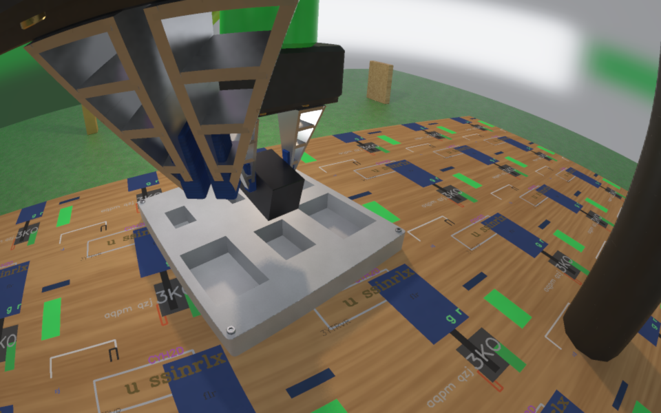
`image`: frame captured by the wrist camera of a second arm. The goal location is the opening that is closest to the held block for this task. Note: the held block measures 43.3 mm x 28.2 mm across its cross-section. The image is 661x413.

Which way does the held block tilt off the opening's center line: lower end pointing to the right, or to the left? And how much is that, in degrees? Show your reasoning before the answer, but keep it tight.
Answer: Lower end at [267, 198]
30 mm back along its center line: [272, 167]
If it were straight, that would be at [266, 163]
The difference has a component of 5.7 px to the right
At about 1.35 px/mm, that's 5.7 / 1.35 = 4.2 mm
Its back end leans asin(4.2 / 30) = 8° that way, so its lower end points to the left
So: Left, 8°

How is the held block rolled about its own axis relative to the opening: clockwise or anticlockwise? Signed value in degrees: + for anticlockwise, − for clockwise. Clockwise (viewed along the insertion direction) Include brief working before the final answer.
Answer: Across its lower end, its midline runs from [253, 203] to [281, 192]
Matched to the opening, that would run from [253, 203] to [281, 192]
So it's rolled about 0°
So: 0

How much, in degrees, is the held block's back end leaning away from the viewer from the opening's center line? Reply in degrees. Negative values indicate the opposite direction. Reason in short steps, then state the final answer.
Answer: If it were straight, the held block would be seen about 59° from end-on
It's seen about 49° from end-on
Its back end leans 59 - 49 = 10° toward the viewer, so its lower end points away from the viewer
So: -10

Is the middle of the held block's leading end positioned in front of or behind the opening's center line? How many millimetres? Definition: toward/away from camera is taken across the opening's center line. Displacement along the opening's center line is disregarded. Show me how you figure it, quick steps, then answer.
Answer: Lower end at [267, 198], opening at [283, 238]
Gap along the axis ≈ 27.9 mm
Pushed straight in, it lands at [269, 226]
Its miss has a component of 11.7 px away from the viewer
Scale that way ≈ 0.73 px/mm
Offset = 11.7 / 0.73 = 16.0 mm
So: Behind, 16.0 mm

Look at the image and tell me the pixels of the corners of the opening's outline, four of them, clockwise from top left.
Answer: [253, 231], [282, 219], [316, 244], [286, 260]

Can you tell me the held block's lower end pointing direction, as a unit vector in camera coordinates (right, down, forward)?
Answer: [-0.22, 0.74, 0.64]

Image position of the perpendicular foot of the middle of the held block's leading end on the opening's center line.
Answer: [283, 208]

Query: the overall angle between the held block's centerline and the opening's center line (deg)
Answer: 14°
